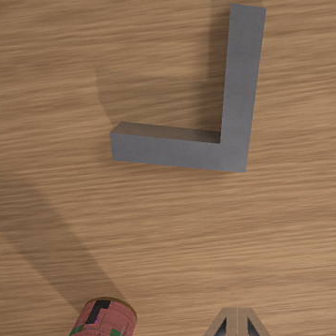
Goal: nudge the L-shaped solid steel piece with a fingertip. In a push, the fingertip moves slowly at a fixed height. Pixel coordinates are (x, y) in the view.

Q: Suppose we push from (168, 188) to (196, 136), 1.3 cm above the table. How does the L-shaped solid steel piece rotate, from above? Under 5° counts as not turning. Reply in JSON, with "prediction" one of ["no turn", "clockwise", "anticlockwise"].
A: {"prediction": "no turn"}
